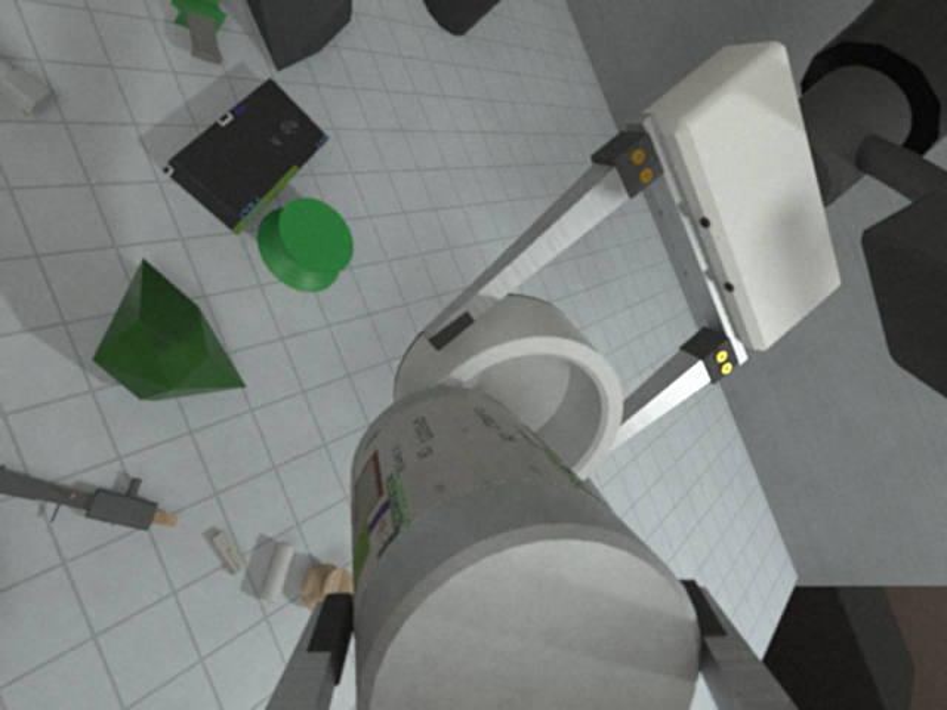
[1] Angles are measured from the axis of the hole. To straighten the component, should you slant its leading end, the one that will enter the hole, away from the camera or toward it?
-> toward
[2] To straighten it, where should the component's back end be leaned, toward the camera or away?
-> It should be leaned away from the camera.
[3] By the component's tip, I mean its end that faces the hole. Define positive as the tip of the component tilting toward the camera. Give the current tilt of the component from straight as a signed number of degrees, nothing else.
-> -20
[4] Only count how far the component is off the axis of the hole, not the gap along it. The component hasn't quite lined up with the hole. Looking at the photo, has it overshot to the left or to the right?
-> It has overshot to the left.
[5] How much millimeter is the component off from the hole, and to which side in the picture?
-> 31.6 mm to the left
